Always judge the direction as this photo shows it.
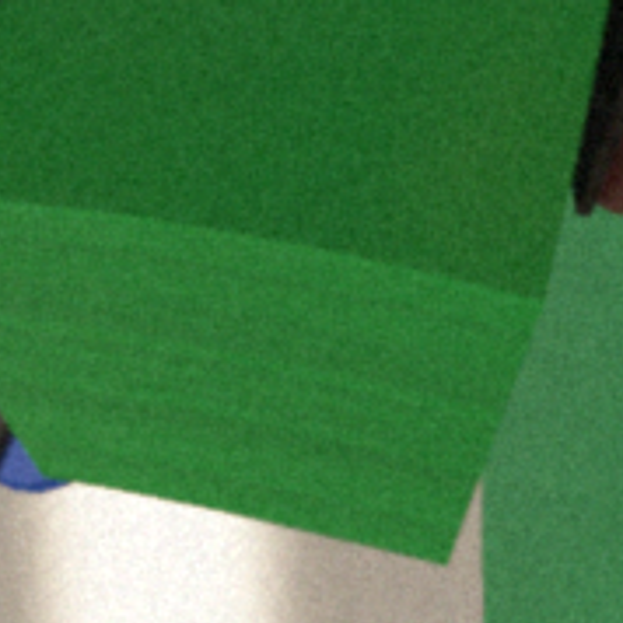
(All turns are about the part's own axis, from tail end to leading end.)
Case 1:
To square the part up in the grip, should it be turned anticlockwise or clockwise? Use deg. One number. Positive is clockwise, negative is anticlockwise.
-15
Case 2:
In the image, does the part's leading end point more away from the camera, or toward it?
away
